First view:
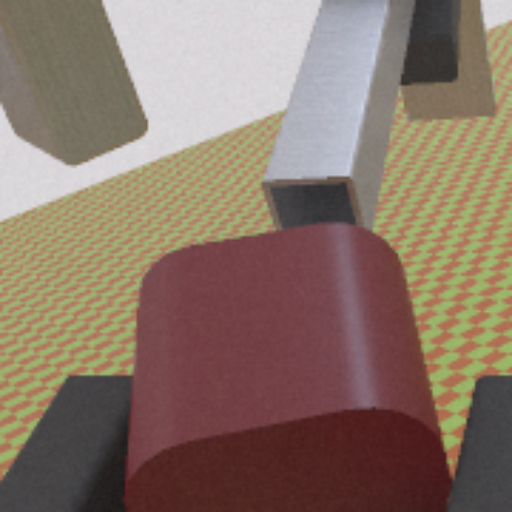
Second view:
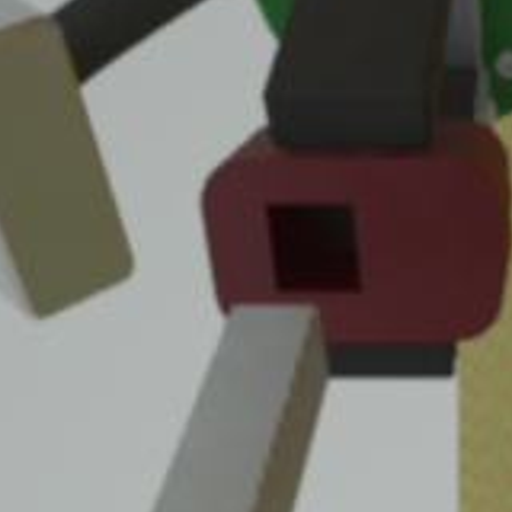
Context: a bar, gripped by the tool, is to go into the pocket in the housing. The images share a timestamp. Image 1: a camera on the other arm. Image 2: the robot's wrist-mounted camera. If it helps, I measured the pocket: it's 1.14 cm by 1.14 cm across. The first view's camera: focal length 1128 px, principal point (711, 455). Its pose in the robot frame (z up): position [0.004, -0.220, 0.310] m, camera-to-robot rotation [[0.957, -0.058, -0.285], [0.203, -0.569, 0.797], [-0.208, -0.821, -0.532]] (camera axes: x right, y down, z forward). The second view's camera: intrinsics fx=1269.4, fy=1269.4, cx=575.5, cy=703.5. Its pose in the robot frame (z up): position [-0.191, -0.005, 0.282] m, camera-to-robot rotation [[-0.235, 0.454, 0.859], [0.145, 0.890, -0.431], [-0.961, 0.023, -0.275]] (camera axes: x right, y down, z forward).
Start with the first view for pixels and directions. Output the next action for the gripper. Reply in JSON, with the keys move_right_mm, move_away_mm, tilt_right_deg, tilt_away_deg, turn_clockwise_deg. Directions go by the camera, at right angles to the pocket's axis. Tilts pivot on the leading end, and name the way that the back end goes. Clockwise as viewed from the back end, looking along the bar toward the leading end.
{"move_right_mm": -4.2, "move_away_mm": 0.5, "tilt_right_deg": -11, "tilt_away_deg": 2, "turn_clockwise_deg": 0}
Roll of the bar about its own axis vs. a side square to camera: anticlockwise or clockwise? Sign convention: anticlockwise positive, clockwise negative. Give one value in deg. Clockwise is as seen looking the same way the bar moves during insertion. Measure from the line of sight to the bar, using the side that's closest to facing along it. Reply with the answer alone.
-25
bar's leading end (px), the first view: (316, 216)
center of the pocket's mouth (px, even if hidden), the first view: (290, 357)
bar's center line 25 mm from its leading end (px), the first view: (343, 111)
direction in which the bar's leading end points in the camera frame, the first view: [0.11, 0.70, -0.71]
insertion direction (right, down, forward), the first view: [0.31, 0.66, -0.68]
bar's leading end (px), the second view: (281, 344)
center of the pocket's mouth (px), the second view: (314, 248)
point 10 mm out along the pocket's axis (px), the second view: (300, 270)
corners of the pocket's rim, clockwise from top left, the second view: (264, 203), (353, 203), (361, 292), (276, 292)
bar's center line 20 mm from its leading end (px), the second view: (248, 443)
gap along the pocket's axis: 25 mm
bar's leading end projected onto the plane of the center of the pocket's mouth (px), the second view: (319, 281)
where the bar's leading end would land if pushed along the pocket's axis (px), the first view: (334, 350)
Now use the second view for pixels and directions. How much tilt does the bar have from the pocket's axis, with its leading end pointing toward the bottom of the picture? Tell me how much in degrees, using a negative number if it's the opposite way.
-12
